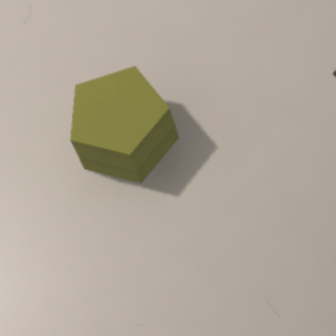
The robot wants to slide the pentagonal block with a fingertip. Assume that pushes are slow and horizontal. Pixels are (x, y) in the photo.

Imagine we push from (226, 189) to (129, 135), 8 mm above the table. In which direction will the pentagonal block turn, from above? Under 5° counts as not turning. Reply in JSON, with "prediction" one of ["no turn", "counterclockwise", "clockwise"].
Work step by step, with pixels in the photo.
In the photo, it goes mostly left.
The center of mass is at (122, 125). Projected to the push's height, it's at (125, 133).
The push's line passes through the center of mass.
Pushing left, through the center of mass, slides it with almost no turn.
Answer: {"prediction": "no turn"}
